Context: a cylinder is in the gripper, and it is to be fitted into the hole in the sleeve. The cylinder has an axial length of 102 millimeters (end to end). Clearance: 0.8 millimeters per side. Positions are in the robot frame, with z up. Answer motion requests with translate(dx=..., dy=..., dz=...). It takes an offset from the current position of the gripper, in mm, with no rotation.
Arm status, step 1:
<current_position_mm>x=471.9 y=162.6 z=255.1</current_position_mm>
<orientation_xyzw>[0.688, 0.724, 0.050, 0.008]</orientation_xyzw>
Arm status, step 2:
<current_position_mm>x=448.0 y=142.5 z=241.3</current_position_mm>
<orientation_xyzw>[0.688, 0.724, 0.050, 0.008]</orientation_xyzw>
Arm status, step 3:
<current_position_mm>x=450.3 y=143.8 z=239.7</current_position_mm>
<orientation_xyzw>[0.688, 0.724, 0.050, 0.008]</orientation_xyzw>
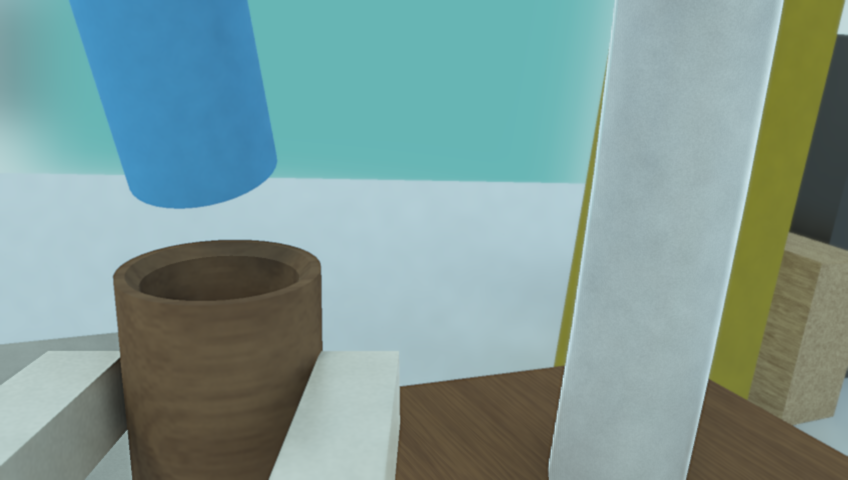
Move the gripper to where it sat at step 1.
translate(dx=21.6, dy=18.8, dz=15.4)
